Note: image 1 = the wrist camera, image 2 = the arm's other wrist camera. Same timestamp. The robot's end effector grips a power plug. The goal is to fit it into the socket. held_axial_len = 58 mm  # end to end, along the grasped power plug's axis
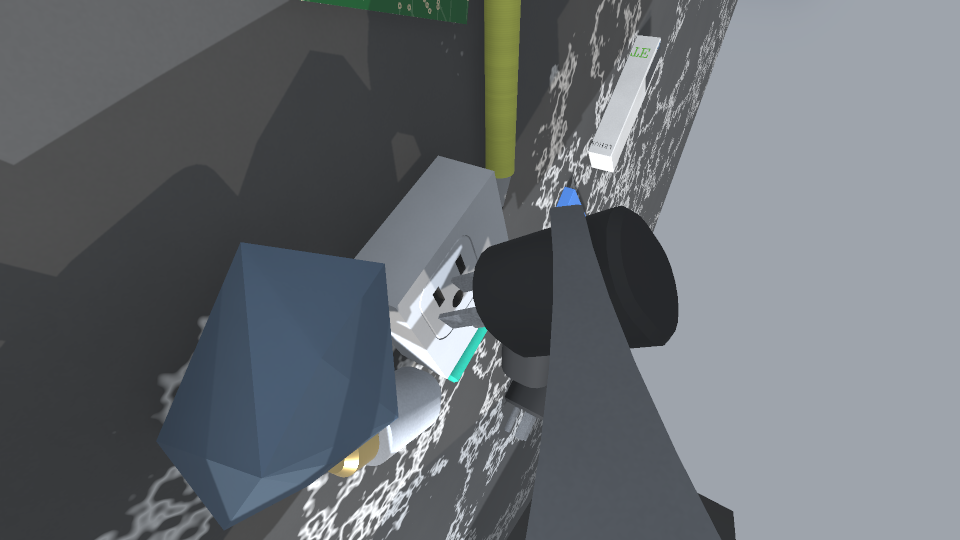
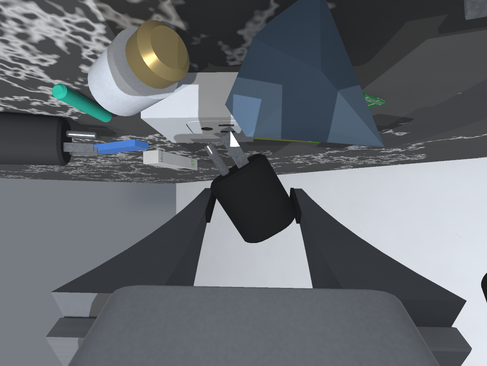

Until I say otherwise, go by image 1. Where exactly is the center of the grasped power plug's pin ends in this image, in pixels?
[462, 311]

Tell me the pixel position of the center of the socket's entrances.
[453, 289]

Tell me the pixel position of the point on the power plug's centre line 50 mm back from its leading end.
[617, 281]

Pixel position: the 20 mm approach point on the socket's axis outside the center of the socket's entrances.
[508, 312]

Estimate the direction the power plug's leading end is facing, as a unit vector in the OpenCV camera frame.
[-0.74, 0.20, 0.64]

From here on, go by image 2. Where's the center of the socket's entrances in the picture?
[217, 128]

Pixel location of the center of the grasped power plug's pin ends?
[217, 138]

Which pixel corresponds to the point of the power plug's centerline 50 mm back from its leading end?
[264, 215]

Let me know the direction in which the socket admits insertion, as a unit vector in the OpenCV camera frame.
[-0.01, -1.00, 0.05]

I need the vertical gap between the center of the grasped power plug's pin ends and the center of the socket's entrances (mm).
6.9 mm

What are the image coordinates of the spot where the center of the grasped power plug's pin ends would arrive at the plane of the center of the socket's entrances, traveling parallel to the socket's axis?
[217, 125]

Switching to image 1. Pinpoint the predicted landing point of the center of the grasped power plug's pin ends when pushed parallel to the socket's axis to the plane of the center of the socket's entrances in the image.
[444, 303]

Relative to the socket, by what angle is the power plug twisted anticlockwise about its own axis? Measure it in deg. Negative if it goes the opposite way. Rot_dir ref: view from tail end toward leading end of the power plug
2

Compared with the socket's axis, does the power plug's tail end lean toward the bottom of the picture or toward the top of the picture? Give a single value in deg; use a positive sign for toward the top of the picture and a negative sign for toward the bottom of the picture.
25

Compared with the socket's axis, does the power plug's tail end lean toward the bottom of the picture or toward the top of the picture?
up

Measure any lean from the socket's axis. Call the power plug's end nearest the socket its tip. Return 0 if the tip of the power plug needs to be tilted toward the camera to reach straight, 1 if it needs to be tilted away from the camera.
0

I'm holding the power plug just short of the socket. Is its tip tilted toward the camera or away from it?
Away from the camera.

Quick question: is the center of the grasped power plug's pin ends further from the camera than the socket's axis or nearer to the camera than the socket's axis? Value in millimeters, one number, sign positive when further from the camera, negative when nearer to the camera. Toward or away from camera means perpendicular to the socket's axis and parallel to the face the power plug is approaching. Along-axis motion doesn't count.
-2.2

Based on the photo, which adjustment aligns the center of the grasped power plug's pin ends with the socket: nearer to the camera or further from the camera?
further
